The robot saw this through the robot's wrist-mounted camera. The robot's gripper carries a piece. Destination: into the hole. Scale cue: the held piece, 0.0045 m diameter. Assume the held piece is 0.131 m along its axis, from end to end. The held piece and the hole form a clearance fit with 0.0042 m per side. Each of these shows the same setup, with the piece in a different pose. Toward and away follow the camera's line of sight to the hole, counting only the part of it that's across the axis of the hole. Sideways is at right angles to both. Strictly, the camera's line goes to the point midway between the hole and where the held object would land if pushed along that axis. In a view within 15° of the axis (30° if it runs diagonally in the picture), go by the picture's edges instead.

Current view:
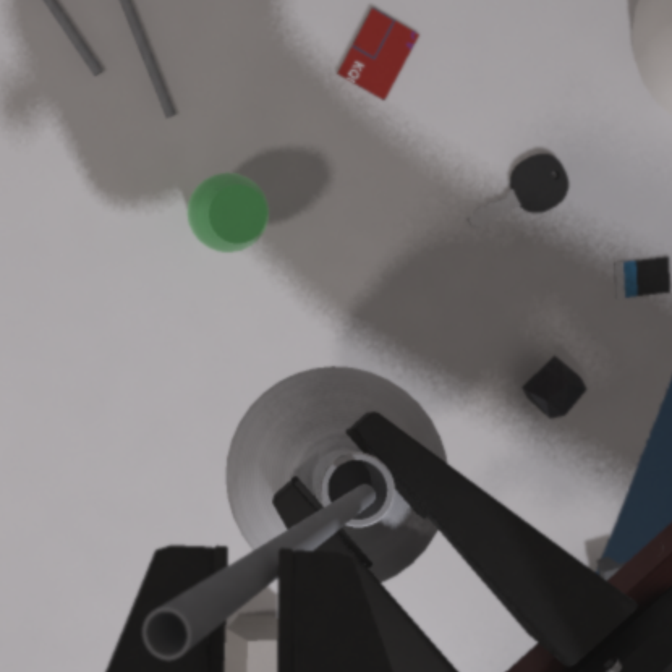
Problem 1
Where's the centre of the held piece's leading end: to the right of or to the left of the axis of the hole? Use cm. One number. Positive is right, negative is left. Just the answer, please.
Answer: 0.16
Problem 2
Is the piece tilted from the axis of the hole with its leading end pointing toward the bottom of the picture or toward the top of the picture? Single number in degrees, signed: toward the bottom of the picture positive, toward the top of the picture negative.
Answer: -2
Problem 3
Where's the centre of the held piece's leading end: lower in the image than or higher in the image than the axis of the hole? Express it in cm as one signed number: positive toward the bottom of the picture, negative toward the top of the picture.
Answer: 0.11
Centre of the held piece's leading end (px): (365, 494)
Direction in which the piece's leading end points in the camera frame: [0.30, 0.09, 0.95]

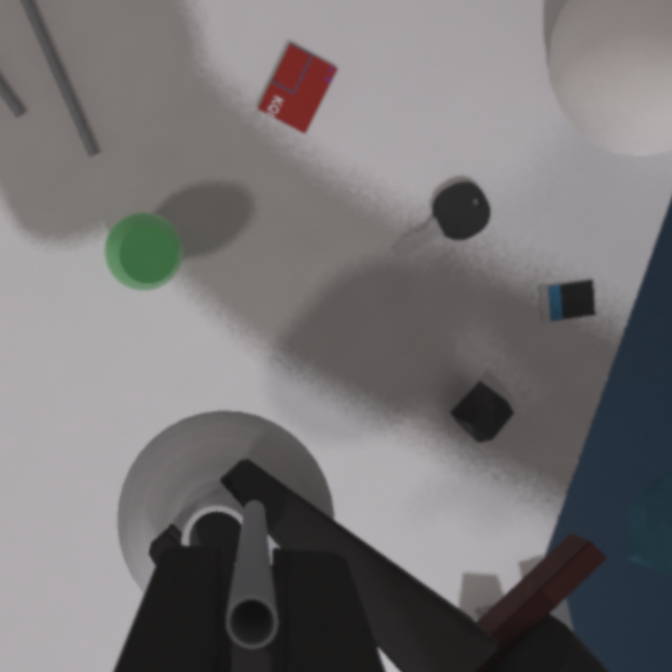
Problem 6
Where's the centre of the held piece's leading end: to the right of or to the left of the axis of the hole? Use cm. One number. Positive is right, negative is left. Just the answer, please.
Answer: 0.83
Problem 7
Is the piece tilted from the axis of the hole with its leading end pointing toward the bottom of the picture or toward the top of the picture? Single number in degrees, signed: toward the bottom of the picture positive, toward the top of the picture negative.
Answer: 0
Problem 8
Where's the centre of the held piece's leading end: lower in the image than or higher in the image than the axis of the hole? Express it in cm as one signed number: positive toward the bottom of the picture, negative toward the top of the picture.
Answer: -0.67
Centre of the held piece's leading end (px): (254, 510)
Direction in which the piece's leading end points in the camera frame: [0.07, 0.13, 0.99]

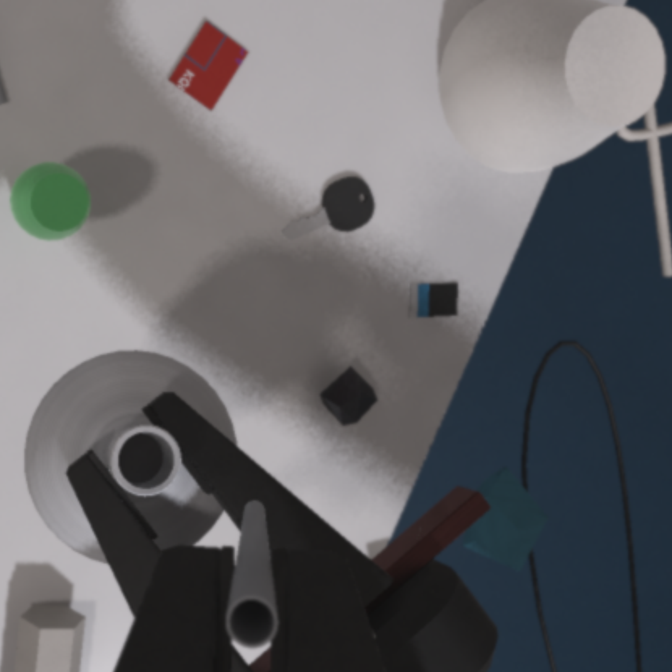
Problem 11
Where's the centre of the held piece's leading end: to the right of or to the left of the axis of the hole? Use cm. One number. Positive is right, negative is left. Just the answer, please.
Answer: 2.33
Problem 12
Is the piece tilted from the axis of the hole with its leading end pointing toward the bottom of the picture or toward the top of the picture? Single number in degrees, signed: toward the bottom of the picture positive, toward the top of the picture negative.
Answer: 0
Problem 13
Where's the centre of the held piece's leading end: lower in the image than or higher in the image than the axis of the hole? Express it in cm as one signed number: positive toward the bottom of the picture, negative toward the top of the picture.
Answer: 1.09
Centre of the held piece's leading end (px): (254, 510)
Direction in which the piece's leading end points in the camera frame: [0.07, 0.13, 0.99]

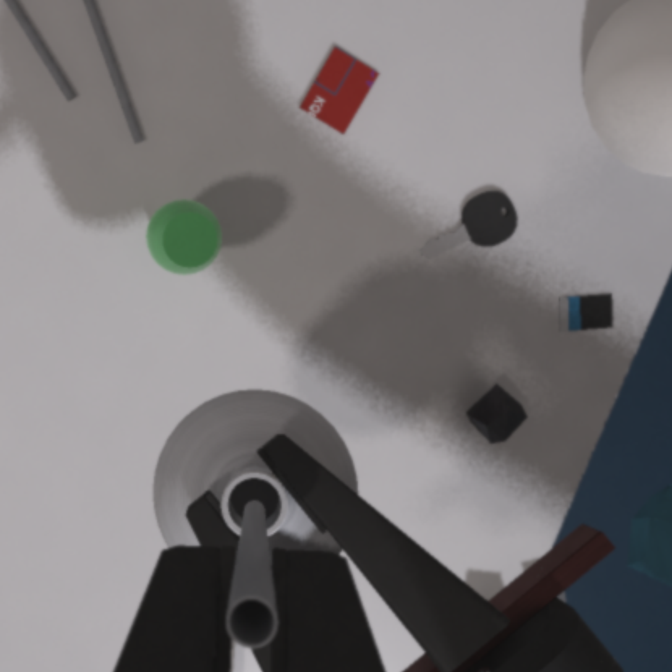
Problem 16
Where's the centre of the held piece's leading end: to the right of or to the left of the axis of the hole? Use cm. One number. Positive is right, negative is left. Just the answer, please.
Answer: 0.00
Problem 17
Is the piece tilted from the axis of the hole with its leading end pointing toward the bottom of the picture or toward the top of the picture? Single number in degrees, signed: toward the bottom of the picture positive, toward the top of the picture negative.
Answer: 0
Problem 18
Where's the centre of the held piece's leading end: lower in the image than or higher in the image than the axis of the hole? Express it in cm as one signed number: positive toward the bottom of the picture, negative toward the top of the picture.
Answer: 0.00
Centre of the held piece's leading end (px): (254, 510)
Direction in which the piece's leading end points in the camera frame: [0.07, 0.13, 0.99]

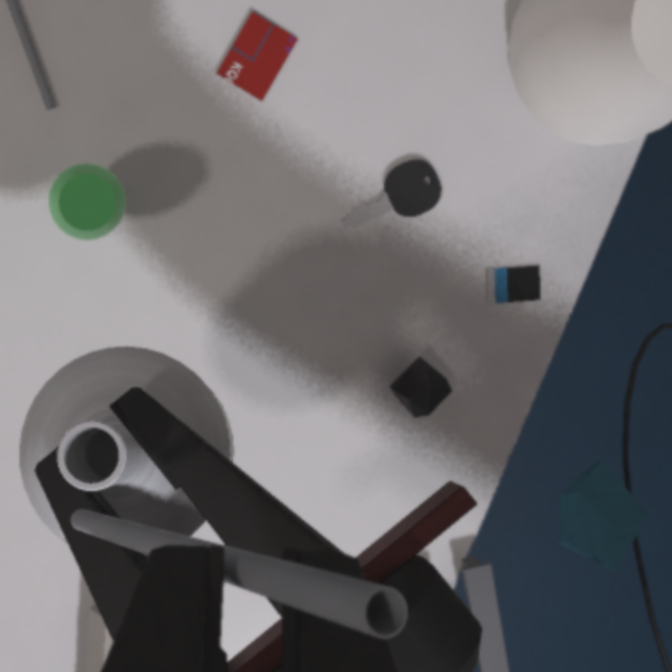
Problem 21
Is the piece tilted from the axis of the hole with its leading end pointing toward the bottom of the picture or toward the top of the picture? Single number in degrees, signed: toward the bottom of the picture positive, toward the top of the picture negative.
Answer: 1
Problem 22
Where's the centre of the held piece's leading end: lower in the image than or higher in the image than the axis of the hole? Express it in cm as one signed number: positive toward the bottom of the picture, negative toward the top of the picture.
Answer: 1.34
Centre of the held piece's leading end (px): (81, 519)
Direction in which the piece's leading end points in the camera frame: [-0.31, 0.14, 0.94]

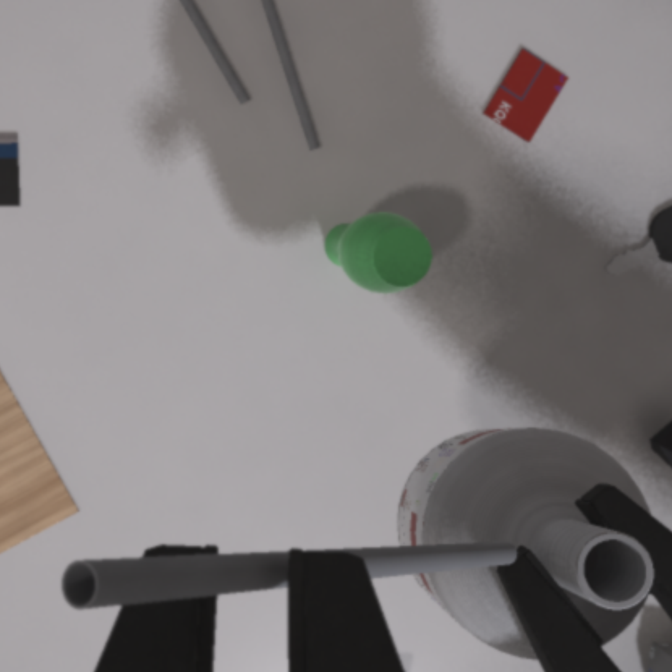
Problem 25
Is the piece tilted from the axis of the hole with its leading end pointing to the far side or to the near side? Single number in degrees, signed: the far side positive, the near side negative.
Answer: 30
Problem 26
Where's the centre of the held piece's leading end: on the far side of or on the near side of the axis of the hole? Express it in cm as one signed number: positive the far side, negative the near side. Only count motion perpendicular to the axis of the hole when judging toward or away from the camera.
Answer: -2.49
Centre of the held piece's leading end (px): (505, 552)
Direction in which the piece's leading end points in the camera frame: [0.56, 0.18, 0.81]
